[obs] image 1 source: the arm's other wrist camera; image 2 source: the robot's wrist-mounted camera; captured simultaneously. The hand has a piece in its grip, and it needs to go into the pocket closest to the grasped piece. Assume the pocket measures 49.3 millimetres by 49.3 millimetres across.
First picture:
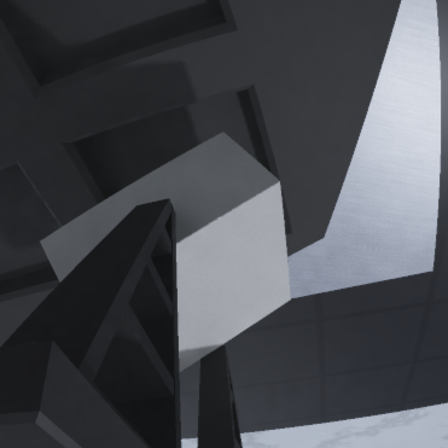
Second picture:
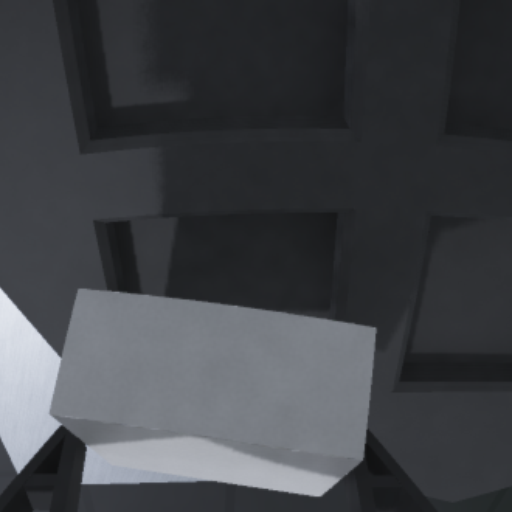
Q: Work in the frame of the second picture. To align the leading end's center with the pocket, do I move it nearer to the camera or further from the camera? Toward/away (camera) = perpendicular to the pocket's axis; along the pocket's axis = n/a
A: further
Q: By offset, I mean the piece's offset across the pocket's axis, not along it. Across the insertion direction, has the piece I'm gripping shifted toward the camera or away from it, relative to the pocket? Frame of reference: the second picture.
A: It has shifted toward the camera.
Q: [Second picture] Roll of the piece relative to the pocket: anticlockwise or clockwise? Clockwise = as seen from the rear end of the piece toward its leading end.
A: clockwise
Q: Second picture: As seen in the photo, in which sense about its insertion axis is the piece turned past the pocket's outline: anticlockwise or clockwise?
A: clockwise
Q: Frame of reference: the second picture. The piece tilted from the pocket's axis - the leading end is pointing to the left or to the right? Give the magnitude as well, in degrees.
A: right, 9 degrees
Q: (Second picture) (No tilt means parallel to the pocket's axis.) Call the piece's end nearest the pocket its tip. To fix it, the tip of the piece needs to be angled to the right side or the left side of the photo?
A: It needs to be angled to the left side.
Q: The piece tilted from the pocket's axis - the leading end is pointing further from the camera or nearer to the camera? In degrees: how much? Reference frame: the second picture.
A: nearer, 29 degrees
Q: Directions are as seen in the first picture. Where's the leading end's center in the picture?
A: (161, 246)
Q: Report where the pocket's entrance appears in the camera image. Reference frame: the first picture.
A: (185, 188)
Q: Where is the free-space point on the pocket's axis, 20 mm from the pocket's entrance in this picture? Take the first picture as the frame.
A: (184, 235)
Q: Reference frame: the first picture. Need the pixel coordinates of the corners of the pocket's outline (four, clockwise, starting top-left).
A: (71, 146), (248, 92), (285, 230), (140, 263)
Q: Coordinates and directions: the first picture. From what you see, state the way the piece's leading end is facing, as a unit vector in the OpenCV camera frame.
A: [-0.50, -0.70, 0.51]
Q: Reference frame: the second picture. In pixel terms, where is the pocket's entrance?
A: (229, 314)
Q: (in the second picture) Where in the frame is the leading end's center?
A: (227, 355)
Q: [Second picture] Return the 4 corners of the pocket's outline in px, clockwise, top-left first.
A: (104, 227), (345, 217), (329, 388), (137, 394)
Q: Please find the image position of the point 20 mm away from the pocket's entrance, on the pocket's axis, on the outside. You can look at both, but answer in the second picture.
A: (230, 373)
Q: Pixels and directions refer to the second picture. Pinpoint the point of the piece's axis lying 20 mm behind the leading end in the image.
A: (211, 455)
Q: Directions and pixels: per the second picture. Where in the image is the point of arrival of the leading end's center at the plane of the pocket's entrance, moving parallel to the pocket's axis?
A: (226, 291)
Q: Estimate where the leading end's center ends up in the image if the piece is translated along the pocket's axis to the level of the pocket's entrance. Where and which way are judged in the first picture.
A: (165, 194)
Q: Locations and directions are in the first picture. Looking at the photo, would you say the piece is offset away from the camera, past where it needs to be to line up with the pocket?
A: Yes
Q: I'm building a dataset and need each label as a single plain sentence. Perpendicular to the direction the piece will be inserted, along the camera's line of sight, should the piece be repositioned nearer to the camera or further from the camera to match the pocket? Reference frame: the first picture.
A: It should be repositioned nearer to the camera.
